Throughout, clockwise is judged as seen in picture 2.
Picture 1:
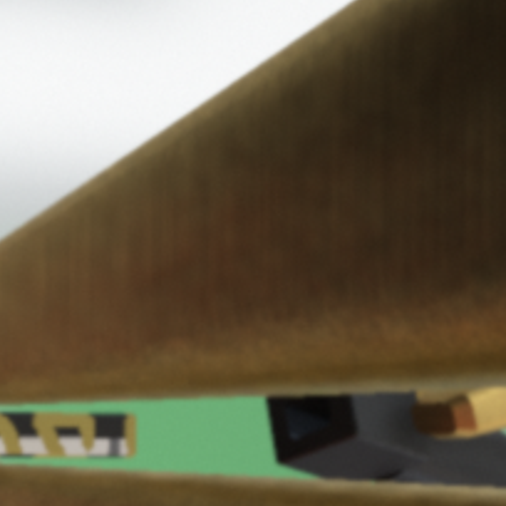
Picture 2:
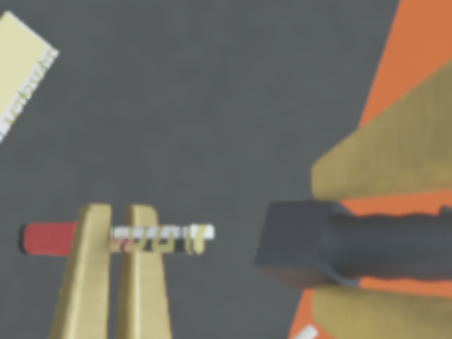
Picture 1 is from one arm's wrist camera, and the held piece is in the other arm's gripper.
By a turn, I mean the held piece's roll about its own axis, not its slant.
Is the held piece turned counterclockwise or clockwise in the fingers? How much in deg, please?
22.0° clockwise
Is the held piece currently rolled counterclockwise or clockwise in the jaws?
Clockwise
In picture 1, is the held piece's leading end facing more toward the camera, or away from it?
Toward
